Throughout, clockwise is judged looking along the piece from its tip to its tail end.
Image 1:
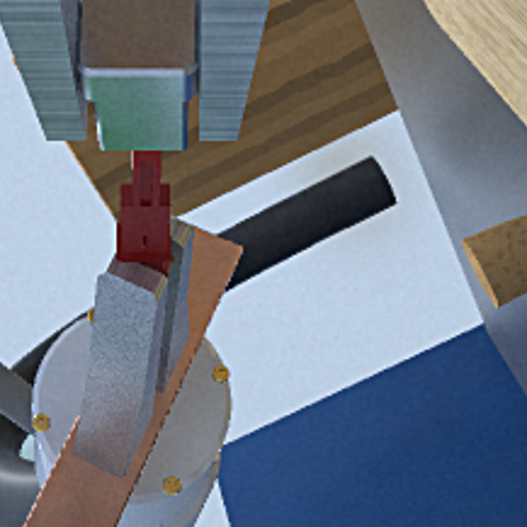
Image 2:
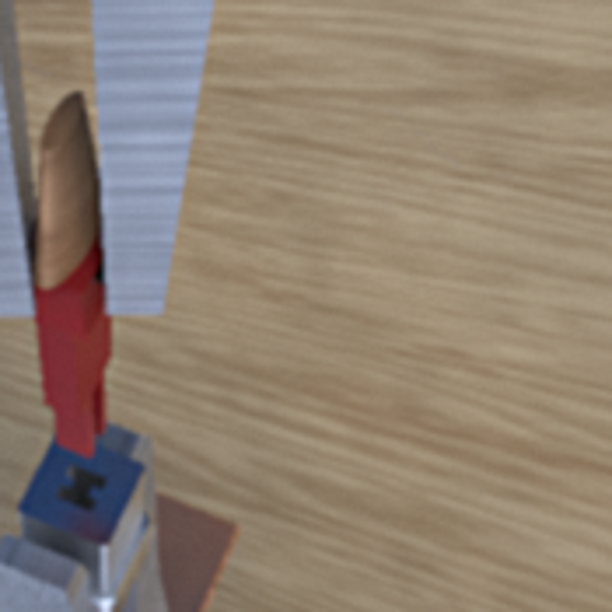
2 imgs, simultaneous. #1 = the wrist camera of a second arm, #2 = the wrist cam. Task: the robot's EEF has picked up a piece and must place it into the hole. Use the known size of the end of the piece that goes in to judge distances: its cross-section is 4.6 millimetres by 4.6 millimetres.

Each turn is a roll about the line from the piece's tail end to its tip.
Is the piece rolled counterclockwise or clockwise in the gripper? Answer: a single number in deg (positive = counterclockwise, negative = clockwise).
25.5
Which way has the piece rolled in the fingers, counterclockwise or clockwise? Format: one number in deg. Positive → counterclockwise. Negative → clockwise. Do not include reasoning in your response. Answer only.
25.5
